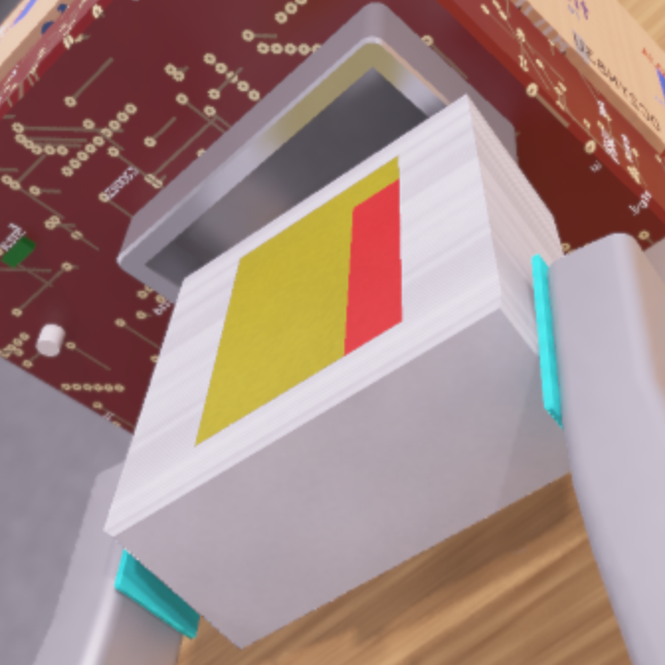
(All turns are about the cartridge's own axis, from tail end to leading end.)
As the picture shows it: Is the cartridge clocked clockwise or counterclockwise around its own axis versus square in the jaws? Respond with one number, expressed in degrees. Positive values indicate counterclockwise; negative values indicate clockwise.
2.0
